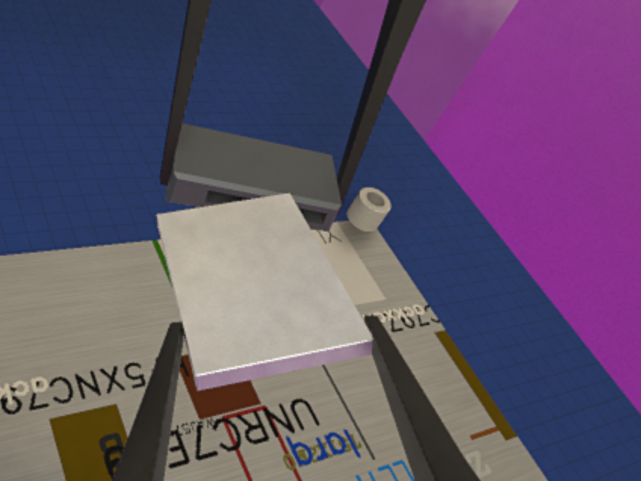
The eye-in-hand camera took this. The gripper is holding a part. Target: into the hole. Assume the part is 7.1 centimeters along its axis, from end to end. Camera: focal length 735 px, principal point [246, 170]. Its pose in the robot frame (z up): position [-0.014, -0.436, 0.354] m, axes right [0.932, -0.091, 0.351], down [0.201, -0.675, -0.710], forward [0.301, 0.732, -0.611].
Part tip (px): [224, 209]
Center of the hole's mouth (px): [266, 207]
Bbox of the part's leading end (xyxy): [156, 192, 289, 227]
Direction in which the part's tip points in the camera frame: [-0.23, -0.46, 0.86]
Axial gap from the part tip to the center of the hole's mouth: 19.0 mm
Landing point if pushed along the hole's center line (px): [224, 172]
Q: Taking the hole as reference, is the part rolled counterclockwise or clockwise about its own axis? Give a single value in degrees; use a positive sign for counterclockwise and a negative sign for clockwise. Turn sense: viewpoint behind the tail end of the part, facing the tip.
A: 17
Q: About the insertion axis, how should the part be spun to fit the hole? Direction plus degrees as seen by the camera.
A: CW 17°
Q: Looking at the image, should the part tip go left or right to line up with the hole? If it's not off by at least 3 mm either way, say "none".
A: Right
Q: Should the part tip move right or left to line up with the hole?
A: Right
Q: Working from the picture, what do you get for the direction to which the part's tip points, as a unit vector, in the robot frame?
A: [-0.05, 0.96, -0.28]
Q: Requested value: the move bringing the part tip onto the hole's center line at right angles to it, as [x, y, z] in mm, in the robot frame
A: [18.9, -2.2, -10.0]
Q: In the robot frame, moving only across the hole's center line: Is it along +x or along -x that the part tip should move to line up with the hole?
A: +x
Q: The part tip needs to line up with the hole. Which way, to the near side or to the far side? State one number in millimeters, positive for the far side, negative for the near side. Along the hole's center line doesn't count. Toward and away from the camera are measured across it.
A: 16.4
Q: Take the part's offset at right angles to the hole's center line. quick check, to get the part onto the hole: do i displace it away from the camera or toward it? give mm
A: away from the camera, 16.4 mm
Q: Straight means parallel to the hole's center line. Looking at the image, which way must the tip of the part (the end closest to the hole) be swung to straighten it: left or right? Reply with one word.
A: right
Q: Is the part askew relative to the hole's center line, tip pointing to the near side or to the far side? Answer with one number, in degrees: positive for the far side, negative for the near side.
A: 10
